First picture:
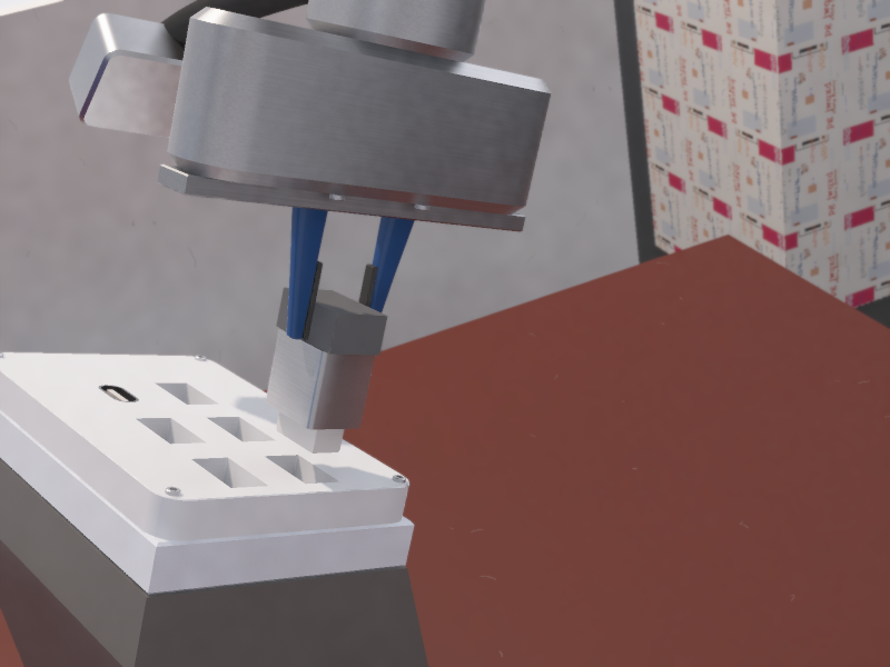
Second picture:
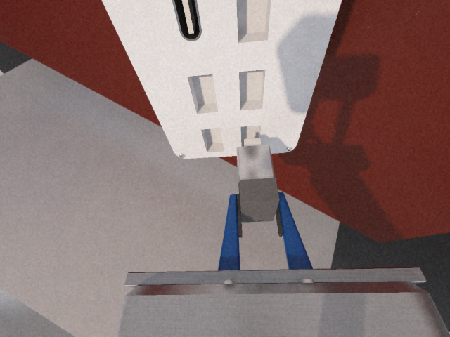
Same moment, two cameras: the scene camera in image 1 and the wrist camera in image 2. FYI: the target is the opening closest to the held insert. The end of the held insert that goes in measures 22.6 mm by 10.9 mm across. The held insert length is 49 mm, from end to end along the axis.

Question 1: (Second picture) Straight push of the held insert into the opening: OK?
Yes. It's lined up and straight, so push it straight in.
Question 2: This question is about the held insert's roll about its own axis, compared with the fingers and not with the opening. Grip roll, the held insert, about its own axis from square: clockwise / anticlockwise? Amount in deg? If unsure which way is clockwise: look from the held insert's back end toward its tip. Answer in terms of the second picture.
0.0°
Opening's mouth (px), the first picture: (301, 468)
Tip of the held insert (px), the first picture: (307, 441)
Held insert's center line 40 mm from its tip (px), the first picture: (329, 327)
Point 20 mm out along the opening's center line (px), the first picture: (312, 412)
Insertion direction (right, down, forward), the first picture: [-0.21, 0.96, 0.20]
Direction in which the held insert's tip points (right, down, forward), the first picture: [-0.21, 0.96, 0.20]
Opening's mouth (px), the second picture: (250, 138)
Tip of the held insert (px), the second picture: (251, 148)
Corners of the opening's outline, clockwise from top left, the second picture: (240, 126), (261, 125), (259, 149), (241, 150)
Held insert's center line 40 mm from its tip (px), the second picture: (257, 198)
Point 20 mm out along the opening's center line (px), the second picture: (252, 159)
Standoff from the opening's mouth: 9.7 mm
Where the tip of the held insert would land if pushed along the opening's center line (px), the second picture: (250, 138)
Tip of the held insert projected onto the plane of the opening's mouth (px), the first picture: (301, 468)
